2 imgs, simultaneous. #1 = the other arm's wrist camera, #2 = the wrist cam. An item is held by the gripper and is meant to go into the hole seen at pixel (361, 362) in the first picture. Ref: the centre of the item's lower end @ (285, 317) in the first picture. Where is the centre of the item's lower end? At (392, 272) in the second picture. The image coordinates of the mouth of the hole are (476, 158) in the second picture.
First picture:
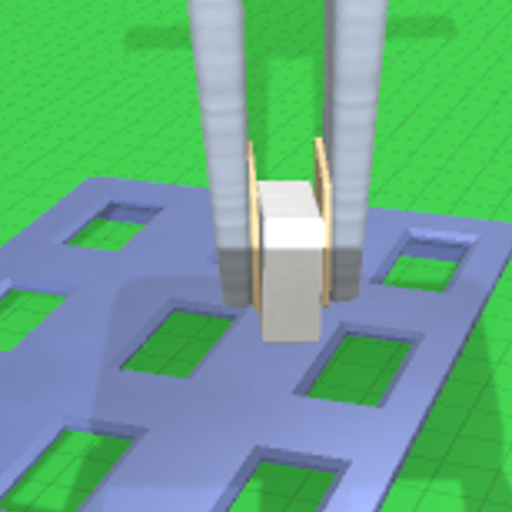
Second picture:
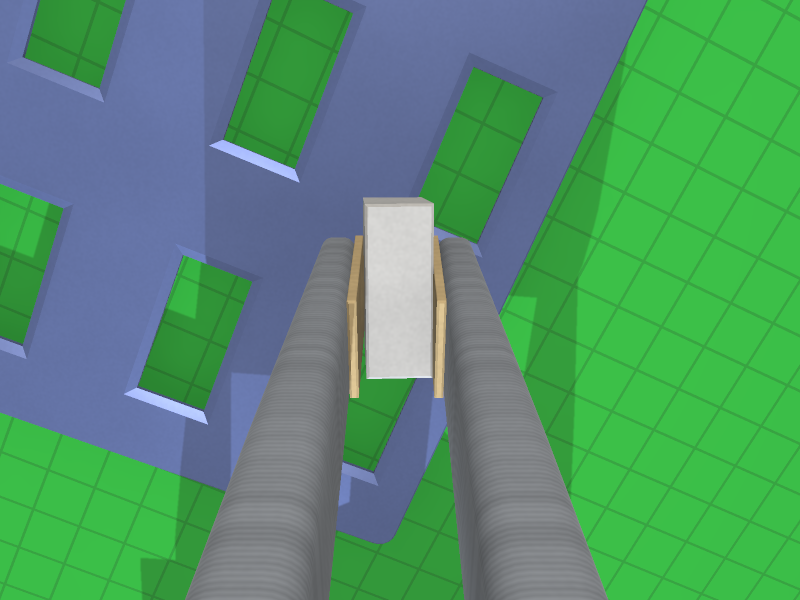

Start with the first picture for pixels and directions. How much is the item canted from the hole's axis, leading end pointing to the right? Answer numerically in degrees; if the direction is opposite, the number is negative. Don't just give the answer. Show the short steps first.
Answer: Leading end at (285, 317)
20 mm back along its center line: (287, 212)
If it were straight, that would be at (284, 215)
The difference has a component of 2.8 px to the right
At about 5.43 px/mm, that's 2.8 / 5.43 = 0.5 mm
Its tail end leans asin(0.5 / 20) = 1° that way, so its leading end points to the left
Answer: -1
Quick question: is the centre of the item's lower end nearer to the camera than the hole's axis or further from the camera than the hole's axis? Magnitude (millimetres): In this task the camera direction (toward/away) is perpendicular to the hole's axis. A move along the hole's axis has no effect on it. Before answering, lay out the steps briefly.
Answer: Leading end at (285, 317), hole at (361, 362)
Gap along the axis ≈ 19.4 mm
Pushed straight in, it lands at (285, 408)
Its miss has a component of 47.0 px nearer to the camera
Scale that way ≈ 2.26 px/mm
Offset = 47.0 / 2.26 = 20.8 mm
Answer: 20.8 mm nearer
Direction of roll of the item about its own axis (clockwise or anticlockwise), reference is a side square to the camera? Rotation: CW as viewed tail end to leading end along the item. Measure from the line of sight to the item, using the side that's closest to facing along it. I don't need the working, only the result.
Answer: Anticlockwise
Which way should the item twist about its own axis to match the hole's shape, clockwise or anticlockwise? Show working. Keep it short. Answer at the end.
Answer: Across its leading end, its midline runs from (259, 318) to (310, 317)
Matched to the hole, that would run from (261, 314) to (309, 321)
So it's rolled about 23° anticlockwise
Answer: Clockwise
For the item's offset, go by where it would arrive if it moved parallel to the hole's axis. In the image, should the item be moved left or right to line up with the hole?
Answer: Right
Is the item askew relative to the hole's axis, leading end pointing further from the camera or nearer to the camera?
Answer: Nearer
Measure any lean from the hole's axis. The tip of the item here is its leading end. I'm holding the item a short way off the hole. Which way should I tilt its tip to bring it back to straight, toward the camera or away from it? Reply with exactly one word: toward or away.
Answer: away
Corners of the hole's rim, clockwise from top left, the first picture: (347, 326), (415, 335), (376, 402), (302, 391)
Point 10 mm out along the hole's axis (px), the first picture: (362, 318)
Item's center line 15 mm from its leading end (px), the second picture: (397, 285)
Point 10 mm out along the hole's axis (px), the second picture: (482, 163)
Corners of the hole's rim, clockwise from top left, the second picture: (474, 66), (544, 97), (477, 245), (410, 217)
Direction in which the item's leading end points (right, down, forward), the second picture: [-0.06, -0.18, 0.98]
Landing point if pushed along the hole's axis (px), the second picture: (390, 251)
